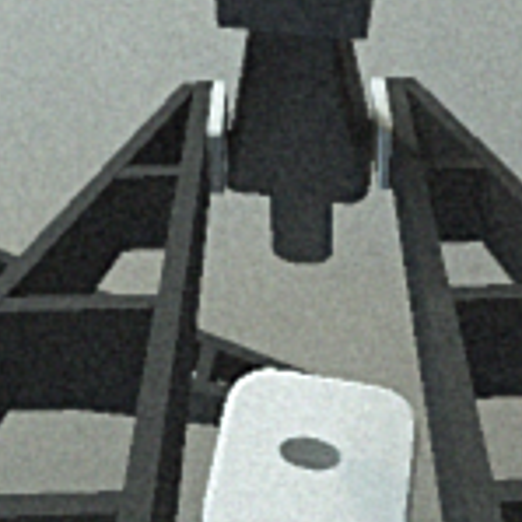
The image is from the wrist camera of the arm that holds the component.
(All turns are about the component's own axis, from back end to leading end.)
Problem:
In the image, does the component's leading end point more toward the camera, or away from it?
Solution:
Away
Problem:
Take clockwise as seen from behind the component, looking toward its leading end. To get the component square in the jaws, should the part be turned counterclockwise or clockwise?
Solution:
Counterclockwise
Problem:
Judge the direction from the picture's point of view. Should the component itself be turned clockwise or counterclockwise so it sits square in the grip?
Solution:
Counterclockwise
